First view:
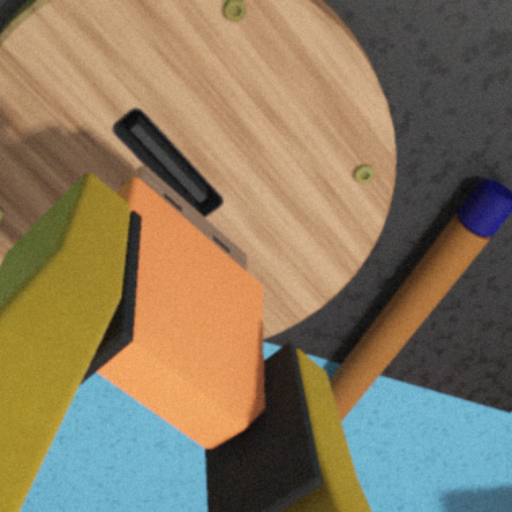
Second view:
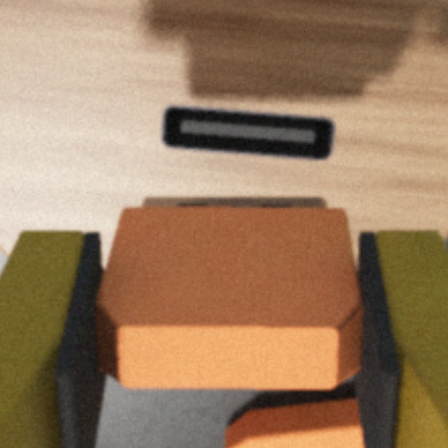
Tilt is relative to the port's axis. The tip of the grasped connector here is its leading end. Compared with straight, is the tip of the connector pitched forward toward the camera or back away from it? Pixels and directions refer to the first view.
The tip is pitched forward toward the camera.
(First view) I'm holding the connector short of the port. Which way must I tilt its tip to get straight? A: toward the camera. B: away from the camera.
B
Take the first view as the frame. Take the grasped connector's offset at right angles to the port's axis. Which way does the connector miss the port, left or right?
right
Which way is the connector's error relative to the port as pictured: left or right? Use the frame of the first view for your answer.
Right
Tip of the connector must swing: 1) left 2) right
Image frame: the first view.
1
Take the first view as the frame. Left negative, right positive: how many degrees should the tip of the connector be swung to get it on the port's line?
-2°
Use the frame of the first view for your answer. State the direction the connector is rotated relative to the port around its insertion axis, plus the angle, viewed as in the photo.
counterclockwise, 5°
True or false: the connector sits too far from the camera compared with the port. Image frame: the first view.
False
